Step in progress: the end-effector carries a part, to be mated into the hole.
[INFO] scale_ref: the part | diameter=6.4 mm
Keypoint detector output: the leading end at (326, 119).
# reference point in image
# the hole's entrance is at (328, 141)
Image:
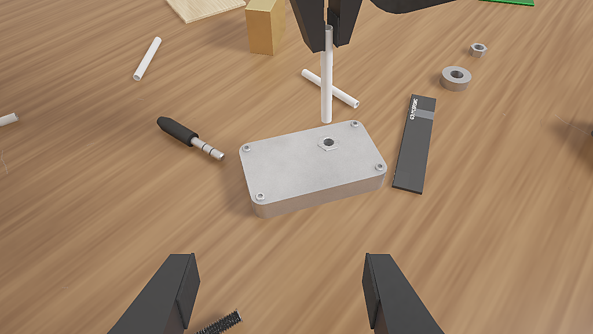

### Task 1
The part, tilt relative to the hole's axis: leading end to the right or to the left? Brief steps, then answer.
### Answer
Leading end at (326, 119)
50 mm back along its center line: (326, 46)
If it were straight, that would be at (331, 48)
The difference has a component of 4.7 px to the left
At about 1.94 px/mm, that's 4.7 / 1.94 = 2.4 mm
Its upper end leans asin(2.4 / 50) = 3° that way, so its leading end points to the right
So: right
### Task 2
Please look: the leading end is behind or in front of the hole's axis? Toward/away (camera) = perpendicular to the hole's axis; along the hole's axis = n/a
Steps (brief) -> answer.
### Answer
Leading end at (326, 119), hole at (328, 141)
Gap along the axis ≈ 23.6 mm
Pushed straight in, it lands at (324, 145)
Its miss has a component of 4.2 px toward the viewer
Scale that way ≈ 1.08 px/mm
Offset = 4.2 / 1.08 = 3.9 mm
So: in front
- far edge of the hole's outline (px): (328, 137)
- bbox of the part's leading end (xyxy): [321, 116, 331, 123]
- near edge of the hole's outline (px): (328, 145)
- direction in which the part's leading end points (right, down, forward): [0.06, 0.66, 0.75]
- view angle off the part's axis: 49°
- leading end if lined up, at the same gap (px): (330, 115)
